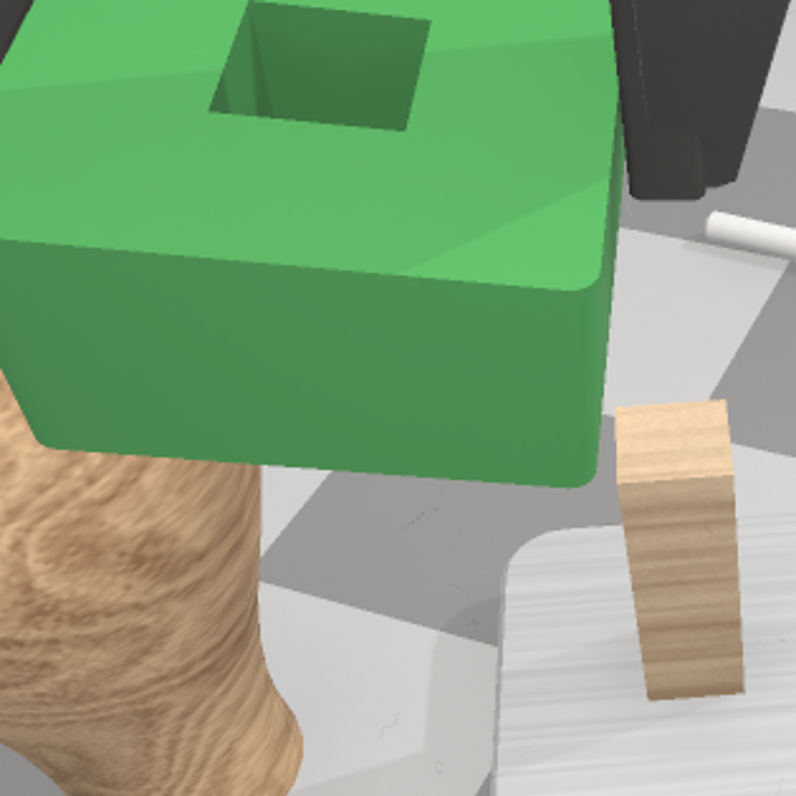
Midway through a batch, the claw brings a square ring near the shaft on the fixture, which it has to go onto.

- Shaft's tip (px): (672, 440)
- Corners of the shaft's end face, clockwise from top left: (615, 407), (725, 399), (733, 474), (617, 483)
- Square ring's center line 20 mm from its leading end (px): (325, 66)
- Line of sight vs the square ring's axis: 48°
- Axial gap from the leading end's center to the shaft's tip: 33.6 mm
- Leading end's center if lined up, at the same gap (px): (646, 164)
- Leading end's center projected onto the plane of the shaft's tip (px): (444, 557)
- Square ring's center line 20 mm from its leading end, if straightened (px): (293, 47)

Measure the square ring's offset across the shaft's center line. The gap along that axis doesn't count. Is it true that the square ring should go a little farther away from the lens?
Yes

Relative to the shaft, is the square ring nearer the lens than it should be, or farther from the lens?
Nearer

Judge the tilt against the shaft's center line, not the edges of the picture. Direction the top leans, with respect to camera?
Toward the camera.

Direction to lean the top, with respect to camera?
Away from the camera.

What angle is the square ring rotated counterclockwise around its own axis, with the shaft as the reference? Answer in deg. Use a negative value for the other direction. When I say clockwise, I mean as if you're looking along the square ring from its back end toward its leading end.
-5

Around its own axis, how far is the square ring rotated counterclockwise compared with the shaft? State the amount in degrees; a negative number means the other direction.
-5

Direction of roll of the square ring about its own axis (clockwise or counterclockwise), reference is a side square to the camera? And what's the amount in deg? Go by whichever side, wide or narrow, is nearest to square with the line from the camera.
Clockwise, 16°

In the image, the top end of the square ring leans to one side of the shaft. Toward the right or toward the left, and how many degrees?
Toward the right, 6°
